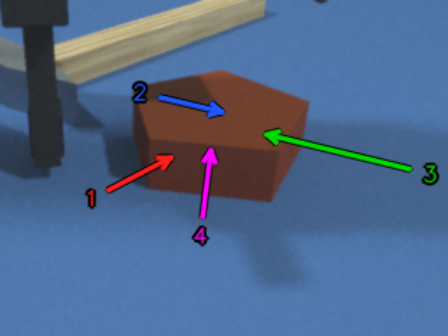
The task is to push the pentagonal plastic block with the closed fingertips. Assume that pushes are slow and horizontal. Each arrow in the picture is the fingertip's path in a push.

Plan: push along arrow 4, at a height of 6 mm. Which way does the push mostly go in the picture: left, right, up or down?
up

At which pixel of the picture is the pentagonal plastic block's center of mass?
(215, 130)

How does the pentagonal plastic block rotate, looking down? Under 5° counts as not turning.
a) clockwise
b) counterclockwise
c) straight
c
